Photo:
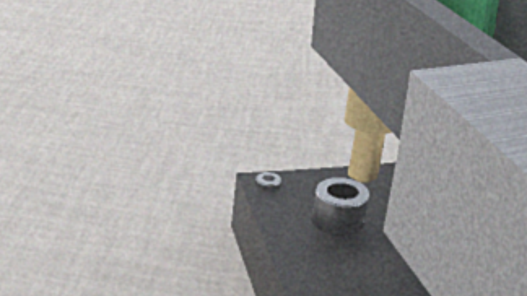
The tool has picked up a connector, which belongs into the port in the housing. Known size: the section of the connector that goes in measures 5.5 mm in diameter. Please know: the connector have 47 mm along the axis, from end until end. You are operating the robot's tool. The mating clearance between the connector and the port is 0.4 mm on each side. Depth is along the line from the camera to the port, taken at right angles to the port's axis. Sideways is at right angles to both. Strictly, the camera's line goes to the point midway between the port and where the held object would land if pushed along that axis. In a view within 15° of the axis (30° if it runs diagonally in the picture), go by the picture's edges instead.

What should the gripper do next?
Tilt the connector's upper end 3 degrees to the near side, pivoting on its tip. Shift the connector 3.1 mm left and 6.0 mm to the far side. Then push it straight in.

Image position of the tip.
(362, 178)

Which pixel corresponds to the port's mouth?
(342, 191)

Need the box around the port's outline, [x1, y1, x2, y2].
[326, 182, 359, 199]

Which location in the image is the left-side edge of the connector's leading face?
(351, 176)

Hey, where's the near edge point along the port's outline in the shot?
(341, 199)

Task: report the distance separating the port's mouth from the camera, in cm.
16.1 cm

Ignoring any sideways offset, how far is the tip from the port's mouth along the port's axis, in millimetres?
6.7 mm

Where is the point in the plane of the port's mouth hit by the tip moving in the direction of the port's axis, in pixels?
(356, 209)

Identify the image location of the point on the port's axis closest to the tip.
(347, 160)
